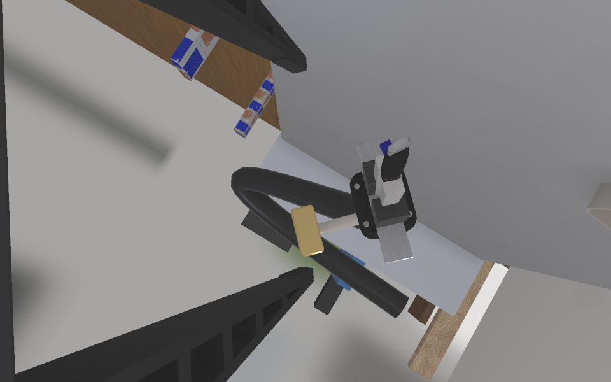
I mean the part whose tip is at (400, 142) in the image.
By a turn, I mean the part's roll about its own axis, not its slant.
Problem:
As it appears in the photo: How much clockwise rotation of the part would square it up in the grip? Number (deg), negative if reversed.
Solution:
11.9
